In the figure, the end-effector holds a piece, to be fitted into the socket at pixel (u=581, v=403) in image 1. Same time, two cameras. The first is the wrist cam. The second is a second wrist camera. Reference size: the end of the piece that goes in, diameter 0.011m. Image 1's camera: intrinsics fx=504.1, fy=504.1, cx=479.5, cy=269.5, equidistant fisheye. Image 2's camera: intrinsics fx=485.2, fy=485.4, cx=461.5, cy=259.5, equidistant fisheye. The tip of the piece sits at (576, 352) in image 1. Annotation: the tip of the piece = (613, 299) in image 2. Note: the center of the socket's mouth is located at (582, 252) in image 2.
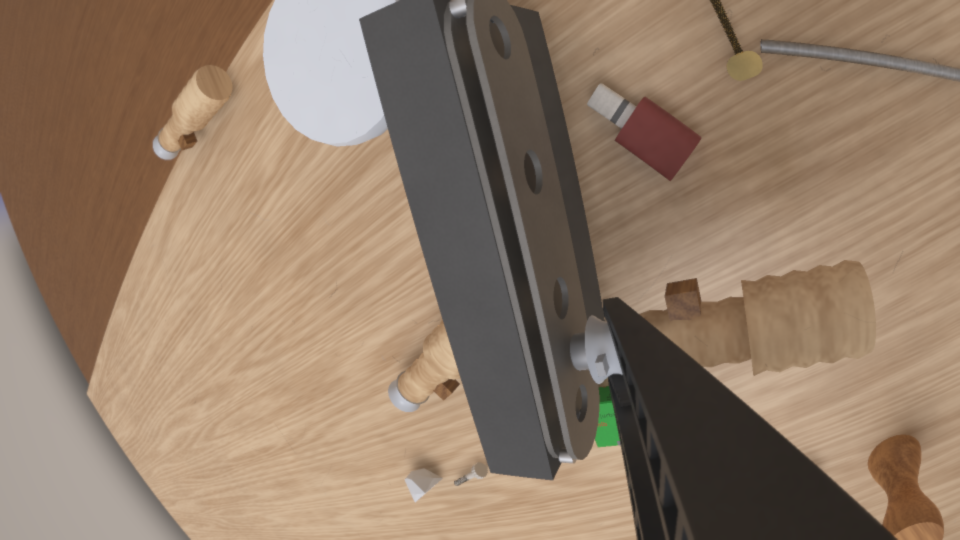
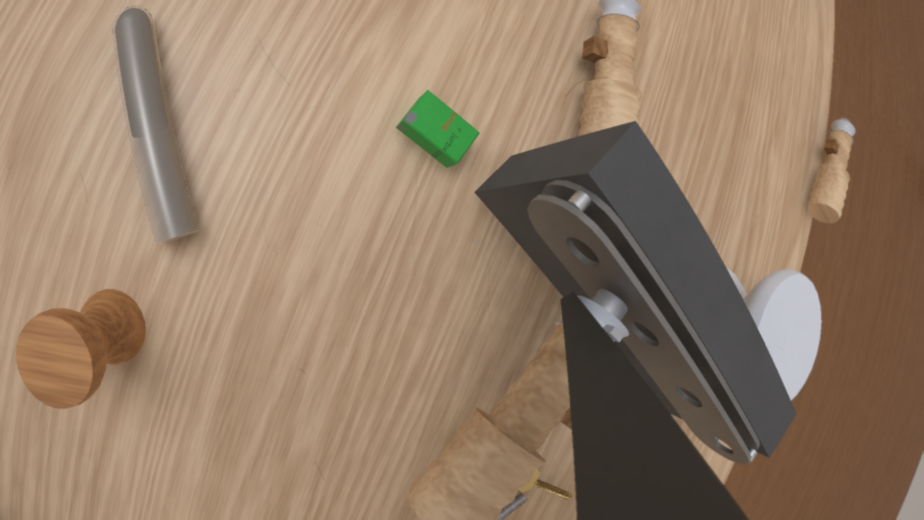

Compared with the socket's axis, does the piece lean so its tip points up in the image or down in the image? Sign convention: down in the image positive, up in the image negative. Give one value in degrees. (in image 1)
6

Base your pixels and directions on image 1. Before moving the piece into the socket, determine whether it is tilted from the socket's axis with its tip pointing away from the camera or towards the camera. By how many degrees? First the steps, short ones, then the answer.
If it were straight, the piece would be seen about 71° from end-on
It's seen about 70° from end-on
Its rear end leans 71 - 70 = 1° towards the camera, so its tip points away from the camera
=> Away, 1 deg

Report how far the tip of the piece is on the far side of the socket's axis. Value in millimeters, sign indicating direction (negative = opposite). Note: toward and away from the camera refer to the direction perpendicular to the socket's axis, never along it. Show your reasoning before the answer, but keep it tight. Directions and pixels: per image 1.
Image 1: tip at (576, 352), socket at (581, 403)
Image 2: tip at (613, 299), socket at (582, 252)
Let g be the gap along the axis, d the offset away from image 1's camera, and s the offset downward in image 1
s ≈ -15.7 mm
In image 1 it looks -2.2 mm out along the axis: 0.95 g + 0.31 d + 0.02 s = -2.2
In image 2 it looks 16.6 mm across the axis (right is positive): -0.87 d - 0.49 s = 16.6
Solving: g = 1.4 mm, d = -10.2 mm
=> -10.2
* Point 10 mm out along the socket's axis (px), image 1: (612, 404)
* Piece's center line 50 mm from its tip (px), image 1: (746, 328)
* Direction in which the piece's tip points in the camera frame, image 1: [-0.85, 0.17, 0.49]
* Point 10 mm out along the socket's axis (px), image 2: (560, 277)
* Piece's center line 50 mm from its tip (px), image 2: (512, 433)
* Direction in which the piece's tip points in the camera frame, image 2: [0.62, -0.77, 0.14]
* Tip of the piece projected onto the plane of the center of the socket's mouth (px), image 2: (615, 296)
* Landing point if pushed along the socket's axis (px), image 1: (572, 352)

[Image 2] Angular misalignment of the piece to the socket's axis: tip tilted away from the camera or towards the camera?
Towards

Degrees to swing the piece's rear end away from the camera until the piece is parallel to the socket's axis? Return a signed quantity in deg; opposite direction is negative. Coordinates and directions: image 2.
-5

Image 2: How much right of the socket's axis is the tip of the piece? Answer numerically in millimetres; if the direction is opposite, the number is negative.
16.0
